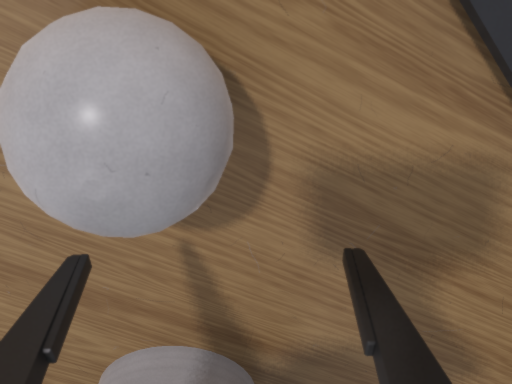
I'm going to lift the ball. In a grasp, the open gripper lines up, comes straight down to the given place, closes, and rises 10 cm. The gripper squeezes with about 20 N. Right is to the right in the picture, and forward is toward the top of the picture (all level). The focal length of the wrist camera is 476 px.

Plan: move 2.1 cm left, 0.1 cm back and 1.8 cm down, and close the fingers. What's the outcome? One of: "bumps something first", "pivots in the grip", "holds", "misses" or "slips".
slips

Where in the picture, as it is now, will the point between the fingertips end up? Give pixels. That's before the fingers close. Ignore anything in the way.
(148, 216)

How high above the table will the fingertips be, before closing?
3.6 cm

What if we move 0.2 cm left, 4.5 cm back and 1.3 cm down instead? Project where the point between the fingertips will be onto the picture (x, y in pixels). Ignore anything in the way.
(218, 326)

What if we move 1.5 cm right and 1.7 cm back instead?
(272, 298)

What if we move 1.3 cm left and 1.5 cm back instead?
(172, 295)

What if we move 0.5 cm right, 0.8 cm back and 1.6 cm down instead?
(236, 240)

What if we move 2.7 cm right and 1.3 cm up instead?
(325, 291)

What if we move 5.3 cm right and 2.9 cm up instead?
(454, 347)

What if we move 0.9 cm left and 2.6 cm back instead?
(191, 320)
